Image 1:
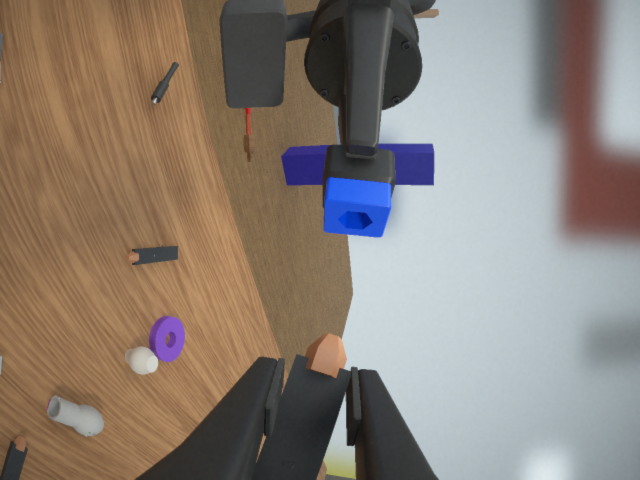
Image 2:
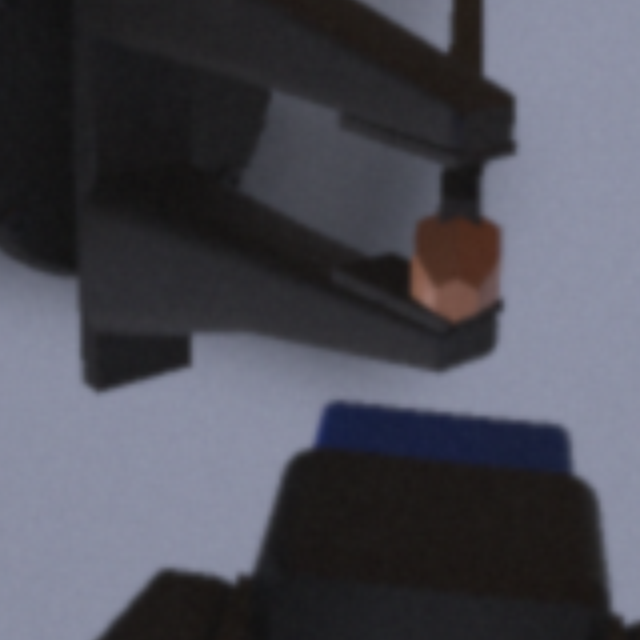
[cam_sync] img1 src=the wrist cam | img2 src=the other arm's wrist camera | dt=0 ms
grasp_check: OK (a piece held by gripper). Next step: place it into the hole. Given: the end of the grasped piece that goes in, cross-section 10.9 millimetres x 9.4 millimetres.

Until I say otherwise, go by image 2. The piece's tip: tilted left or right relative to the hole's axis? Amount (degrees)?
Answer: right, 1°
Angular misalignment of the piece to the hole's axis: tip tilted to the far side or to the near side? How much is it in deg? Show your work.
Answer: Tip at [455, 300]
50 mm back along its center line: [462, 96]
If it were straight, that would be at [466, 164]
The difference has a component of 69.9 px to the near side
At about 7.01 px/mm, that's 69.9 / 7.01 = 10.0 mm
Its tail end leans asin(10.0 / 50) = 12° that way, so its tip points to the far side
Answer: far side, 12°
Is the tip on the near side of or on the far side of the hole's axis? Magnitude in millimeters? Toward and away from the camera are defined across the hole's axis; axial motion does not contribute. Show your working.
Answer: Image 2: tip at [455, 300], hole at [434, 524]
Image 1: tip at [332, 336], hole at [355, 220]
Let g be the gap along the axis, d the offset away from image 2's camera, and s the offset to the right in image 2
s ≈ 0.2 mm
In image 2 it looks 23.1 mm out along the axis: 0.53 g - 0.85 d = 23.1
In image 1 it looks 31.5 mm out along the axis: 0.83 g + 0.04 d + 0.55 s = 31.5
Solving: g = 38.0 mm, d = -3.5 mm
Answer: near side, 3.5 mm
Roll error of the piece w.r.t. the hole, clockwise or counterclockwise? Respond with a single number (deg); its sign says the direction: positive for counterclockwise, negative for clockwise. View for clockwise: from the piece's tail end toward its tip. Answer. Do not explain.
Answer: -2
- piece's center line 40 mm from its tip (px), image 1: [284, 477]
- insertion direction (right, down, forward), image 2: [-0.04, 0.25, -0.97]
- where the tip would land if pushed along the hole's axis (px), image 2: [440, 485]
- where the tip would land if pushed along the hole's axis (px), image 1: [344, 219]
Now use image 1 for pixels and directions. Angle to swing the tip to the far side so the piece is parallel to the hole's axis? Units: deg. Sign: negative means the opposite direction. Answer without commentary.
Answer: -2
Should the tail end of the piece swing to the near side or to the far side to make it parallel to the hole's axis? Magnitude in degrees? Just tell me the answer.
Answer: far side, 2°
